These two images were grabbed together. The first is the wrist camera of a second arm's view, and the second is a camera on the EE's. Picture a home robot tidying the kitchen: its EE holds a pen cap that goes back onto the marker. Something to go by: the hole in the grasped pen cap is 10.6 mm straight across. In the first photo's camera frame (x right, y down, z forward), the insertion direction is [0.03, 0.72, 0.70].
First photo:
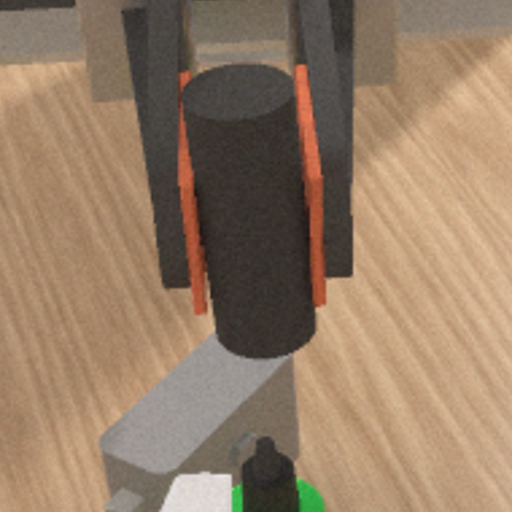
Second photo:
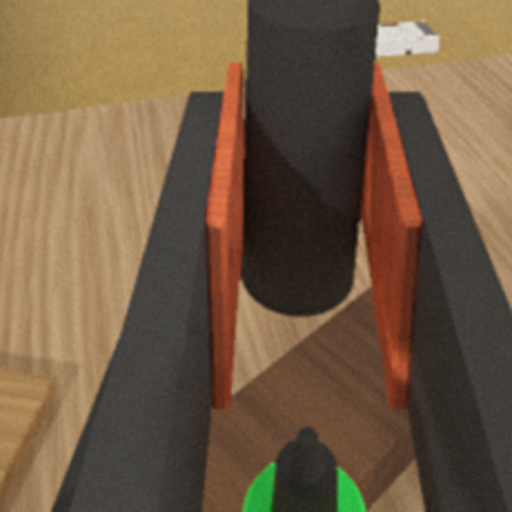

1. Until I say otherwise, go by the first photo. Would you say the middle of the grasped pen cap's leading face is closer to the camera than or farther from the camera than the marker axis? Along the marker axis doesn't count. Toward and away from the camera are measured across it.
Closer
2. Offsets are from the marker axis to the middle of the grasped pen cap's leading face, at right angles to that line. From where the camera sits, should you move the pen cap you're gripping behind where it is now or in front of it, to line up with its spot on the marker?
Behind
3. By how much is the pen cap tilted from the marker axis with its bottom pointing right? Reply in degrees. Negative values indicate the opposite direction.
1
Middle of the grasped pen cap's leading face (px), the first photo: x=266, y=329
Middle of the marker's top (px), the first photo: x=265, y=442
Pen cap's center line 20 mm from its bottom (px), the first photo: x=251, y=203
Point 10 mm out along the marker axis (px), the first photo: x=259, y=391
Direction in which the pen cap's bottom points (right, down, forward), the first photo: [0.05, 0.73, 0.68]
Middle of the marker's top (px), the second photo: x=307, y=436
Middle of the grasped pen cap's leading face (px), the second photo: x=297, y=273
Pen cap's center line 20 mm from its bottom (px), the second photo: x=306, y=130
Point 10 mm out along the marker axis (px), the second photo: x=310, y=376
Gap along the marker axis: 23.2 mm
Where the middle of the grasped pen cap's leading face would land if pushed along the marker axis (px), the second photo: x=292, y=416
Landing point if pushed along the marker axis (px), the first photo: x=278, y=454
